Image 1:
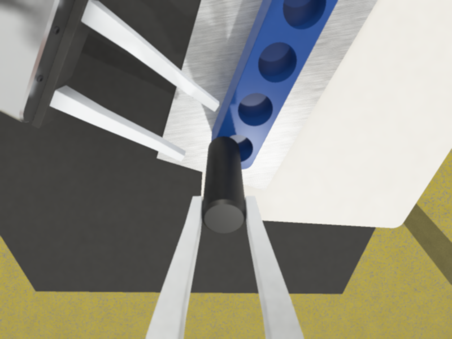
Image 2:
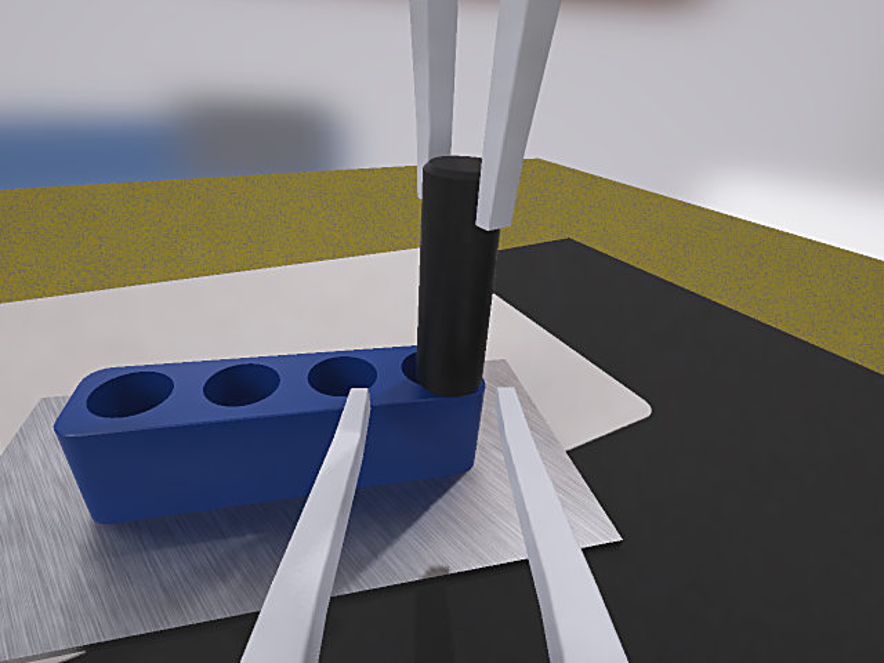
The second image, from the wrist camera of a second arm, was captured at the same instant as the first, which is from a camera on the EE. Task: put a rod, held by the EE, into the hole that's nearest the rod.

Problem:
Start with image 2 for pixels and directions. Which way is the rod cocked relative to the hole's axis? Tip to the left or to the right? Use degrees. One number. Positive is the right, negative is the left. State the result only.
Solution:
1
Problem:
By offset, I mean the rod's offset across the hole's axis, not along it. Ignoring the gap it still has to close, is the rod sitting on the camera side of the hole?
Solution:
Yes
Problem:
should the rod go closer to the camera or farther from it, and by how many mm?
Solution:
farther from the camera, 10.1 mm
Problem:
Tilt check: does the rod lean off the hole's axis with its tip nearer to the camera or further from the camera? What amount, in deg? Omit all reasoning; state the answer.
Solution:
1° further
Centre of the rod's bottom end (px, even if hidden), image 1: [223, 149]
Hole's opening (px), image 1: [237, 149]
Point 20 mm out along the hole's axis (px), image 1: [238, 161]
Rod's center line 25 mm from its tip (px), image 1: [223, 164]
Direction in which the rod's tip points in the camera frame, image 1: [-0.02, -0.53, 0.85]
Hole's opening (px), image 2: [433, 367]
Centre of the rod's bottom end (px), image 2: [448, 379]
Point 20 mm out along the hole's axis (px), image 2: [437, 328]
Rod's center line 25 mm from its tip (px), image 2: [452, 329]
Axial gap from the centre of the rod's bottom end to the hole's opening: 1.6 mm
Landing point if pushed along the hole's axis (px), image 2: [448, 382]
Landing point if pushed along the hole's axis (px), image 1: [223, 148]
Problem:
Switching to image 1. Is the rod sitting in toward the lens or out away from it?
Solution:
in
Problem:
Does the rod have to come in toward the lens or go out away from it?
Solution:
out
